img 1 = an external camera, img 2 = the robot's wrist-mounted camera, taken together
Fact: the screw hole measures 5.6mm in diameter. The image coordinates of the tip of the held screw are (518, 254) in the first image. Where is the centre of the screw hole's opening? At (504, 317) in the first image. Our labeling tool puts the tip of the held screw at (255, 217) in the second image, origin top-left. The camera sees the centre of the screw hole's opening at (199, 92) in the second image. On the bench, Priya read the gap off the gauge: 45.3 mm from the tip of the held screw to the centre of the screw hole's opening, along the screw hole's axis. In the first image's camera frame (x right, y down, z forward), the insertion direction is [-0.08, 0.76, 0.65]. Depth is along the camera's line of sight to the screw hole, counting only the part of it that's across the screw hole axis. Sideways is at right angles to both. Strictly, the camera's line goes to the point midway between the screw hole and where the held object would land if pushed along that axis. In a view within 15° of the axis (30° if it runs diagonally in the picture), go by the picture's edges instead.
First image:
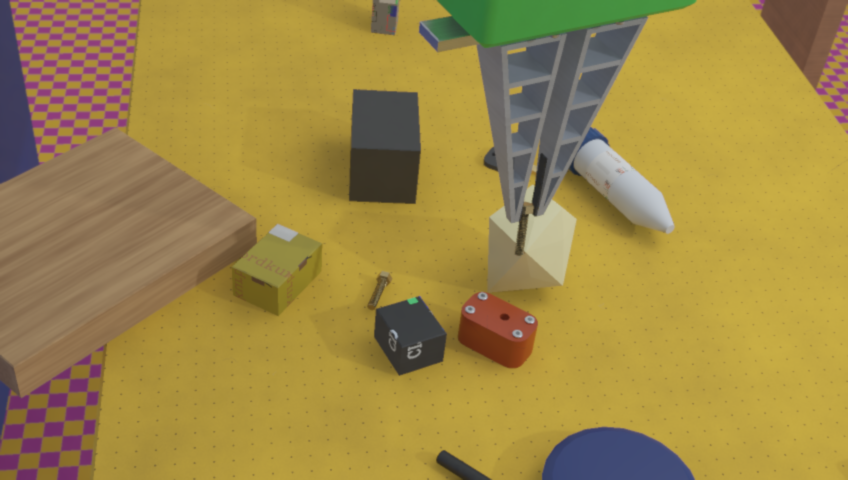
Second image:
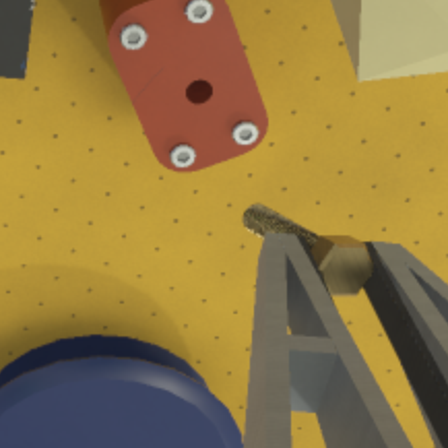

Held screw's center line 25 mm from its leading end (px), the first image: (525, 208)
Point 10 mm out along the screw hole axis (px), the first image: (507, 303)
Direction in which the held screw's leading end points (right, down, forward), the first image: [-0.10, 0.94, 0.32]
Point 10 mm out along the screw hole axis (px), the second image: (207, 115)
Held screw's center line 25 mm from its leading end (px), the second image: (337, 264)
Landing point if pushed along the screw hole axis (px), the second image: (207, 93)
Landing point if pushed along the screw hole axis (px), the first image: (507, 316)
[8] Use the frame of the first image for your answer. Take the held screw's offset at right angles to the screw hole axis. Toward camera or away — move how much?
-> 0.8 mm toward the camera.
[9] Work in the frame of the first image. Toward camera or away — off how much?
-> 0.8 mm away from the camera.
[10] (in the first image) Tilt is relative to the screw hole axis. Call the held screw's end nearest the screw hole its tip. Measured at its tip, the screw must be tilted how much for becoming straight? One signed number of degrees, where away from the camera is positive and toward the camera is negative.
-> +22°
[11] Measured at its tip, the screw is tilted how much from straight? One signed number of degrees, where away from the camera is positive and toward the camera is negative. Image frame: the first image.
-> -22°
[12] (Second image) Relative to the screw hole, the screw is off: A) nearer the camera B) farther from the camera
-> B
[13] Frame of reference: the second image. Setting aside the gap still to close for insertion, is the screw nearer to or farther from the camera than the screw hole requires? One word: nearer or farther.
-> farther
